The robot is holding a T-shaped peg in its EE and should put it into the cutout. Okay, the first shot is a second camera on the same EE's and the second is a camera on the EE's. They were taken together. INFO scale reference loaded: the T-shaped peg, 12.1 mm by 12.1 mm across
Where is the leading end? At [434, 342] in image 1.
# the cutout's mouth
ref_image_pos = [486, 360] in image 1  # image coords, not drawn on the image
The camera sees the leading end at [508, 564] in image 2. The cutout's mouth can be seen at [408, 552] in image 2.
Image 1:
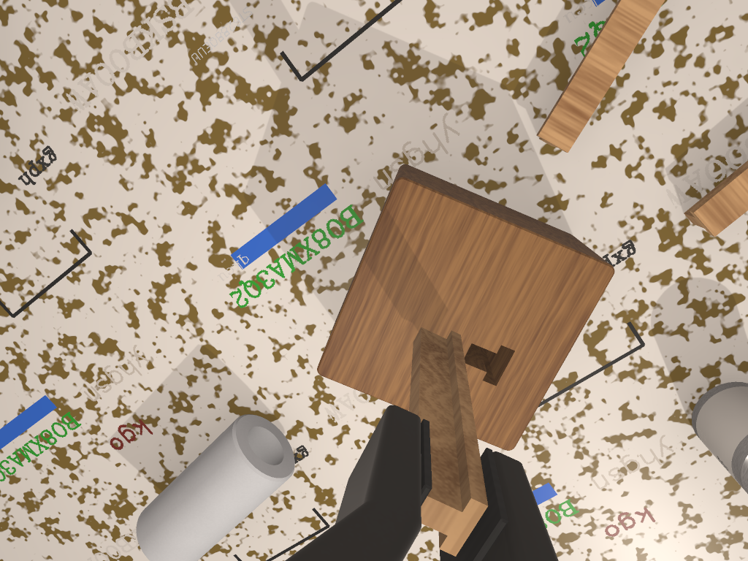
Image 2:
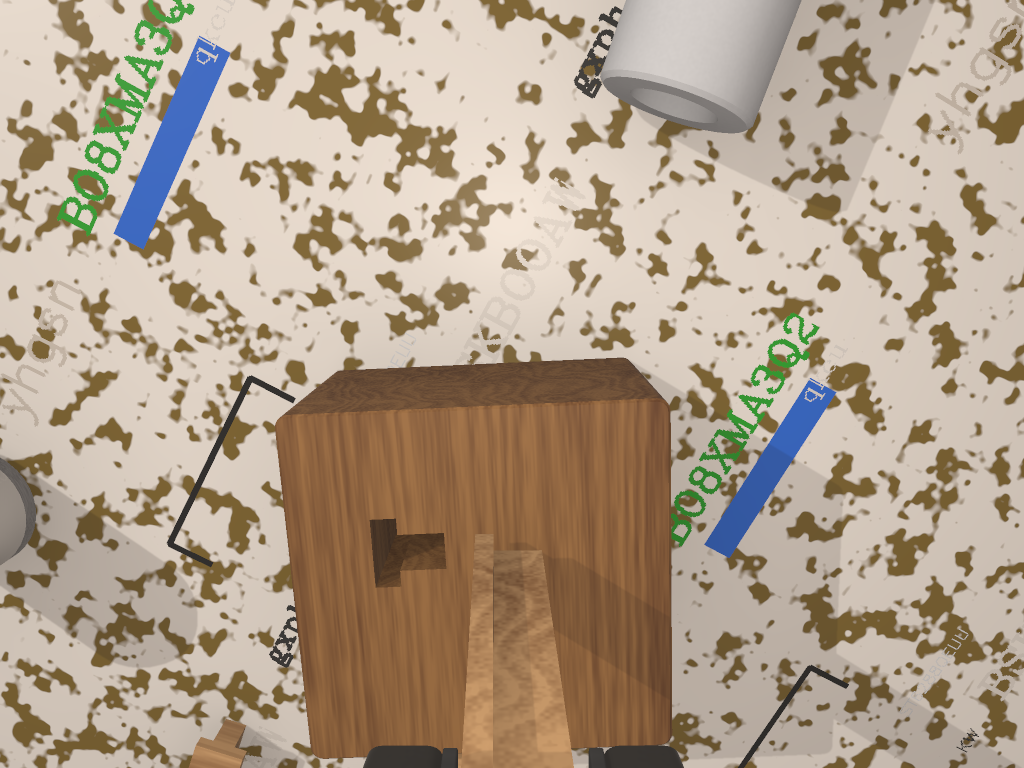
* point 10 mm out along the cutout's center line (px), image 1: [490, 374]
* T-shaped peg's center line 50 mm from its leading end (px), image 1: [437, 426]
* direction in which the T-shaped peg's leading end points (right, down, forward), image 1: [0.09, -0.27, 0.96]
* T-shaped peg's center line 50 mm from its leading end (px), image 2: [516, 750]
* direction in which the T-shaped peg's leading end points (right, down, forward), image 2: [-0.02, -0.20, 0.98]
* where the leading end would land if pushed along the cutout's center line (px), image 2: [508, 552]
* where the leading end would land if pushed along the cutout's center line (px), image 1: [434, 336]
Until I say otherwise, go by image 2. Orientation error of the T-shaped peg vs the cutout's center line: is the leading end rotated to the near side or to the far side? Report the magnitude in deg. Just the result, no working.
near side, 0.1°
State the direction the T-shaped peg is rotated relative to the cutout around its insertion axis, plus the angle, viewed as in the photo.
clockwise, 2.7°
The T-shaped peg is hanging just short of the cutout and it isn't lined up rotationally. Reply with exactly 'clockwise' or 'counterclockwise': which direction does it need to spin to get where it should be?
counterclockwise
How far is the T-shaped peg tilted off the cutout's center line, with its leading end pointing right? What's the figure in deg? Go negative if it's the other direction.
-1.4
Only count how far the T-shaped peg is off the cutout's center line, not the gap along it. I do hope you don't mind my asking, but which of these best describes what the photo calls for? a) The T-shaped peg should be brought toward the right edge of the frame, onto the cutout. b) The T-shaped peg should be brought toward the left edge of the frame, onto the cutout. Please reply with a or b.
b
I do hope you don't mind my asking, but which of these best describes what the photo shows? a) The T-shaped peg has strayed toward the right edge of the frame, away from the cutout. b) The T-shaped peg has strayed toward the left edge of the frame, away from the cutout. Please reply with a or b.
a
